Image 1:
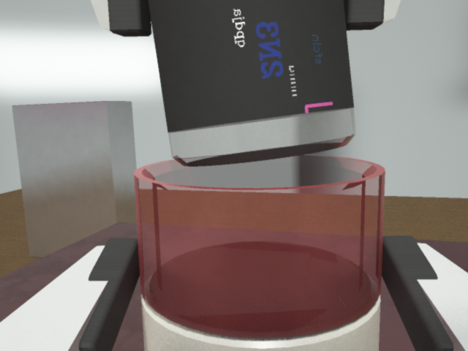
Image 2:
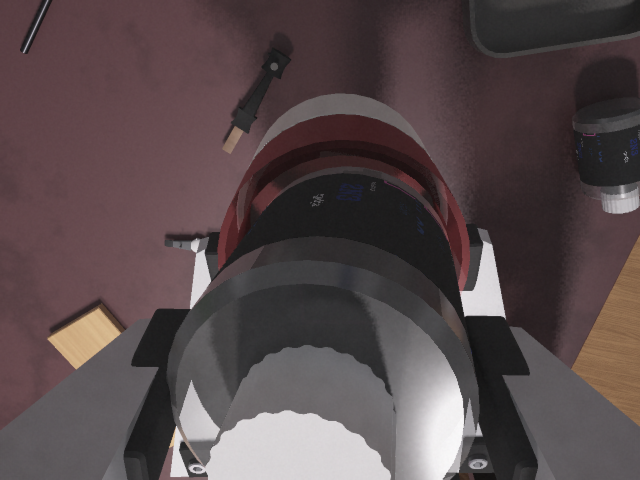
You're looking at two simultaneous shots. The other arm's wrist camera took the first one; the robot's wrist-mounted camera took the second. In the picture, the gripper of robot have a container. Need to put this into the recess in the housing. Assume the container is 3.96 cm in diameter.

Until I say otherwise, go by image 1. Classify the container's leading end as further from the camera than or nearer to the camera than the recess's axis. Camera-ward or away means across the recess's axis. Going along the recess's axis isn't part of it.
further

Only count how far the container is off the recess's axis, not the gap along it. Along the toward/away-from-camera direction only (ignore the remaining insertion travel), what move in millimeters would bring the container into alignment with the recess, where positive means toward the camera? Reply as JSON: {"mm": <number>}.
{"mm": 2.0}

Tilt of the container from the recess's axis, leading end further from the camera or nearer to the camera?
nearer

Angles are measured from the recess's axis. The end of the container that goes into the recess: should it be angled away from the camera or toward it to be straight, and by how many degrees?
Away from the camera, 2.4°

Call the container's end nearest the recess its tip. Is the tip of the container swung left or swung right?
It's swung right.

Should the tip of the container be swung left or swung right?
It should be swung left.
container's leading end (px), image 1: [263, 153]
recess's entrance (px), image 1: [257, 166]
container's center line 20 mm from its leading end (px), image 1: [252, 60]
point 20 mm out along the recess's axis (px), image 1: [256, 71]
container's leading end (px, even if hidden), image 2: [350, 260]
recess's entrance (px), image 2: [343, 263]
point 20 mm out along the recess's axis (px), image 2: [344, 314]
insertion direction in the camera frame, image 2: [0.02, -0.40, 0.92]
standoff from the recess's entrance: 2.5 mm
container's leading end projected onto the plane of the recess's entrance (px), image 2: [349, 255]
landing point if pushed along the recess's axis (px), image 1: [263, 165]

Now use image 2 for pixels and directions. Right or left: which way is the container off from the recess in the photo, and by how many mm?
Right, 1.5 mm

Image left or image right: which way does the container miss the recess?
Image right
